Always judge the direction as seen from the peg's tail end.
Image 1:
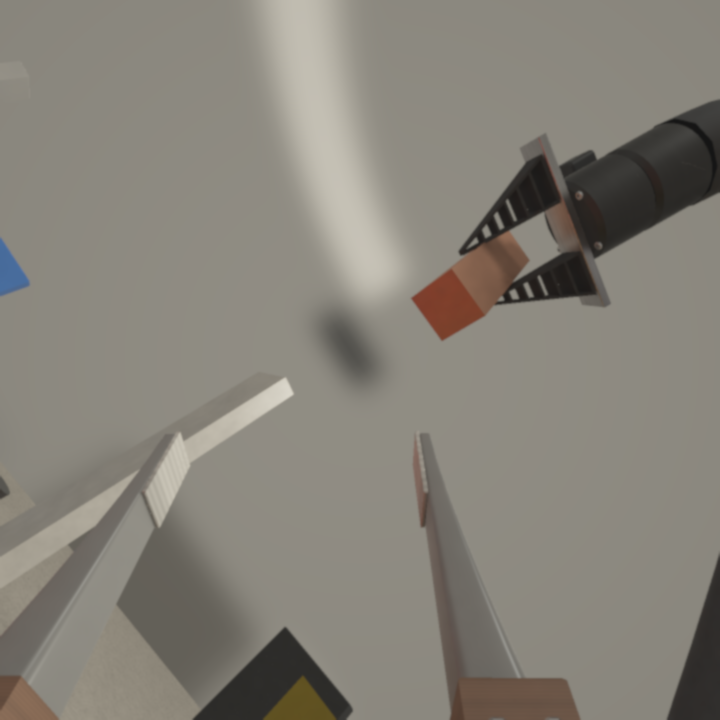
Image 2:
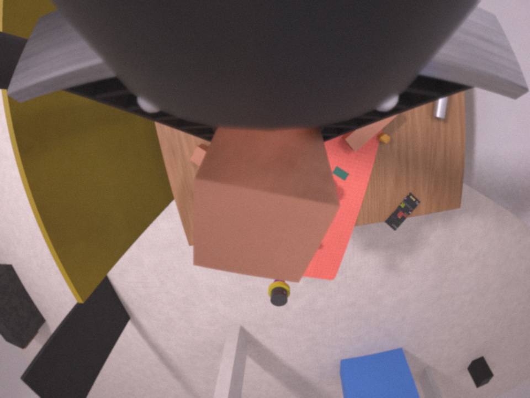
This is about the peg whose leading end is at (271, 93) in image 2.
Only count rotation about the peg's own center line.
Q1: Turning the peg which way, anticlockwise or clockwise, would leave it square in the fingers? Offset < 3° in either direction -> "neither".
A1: Anticlockwise
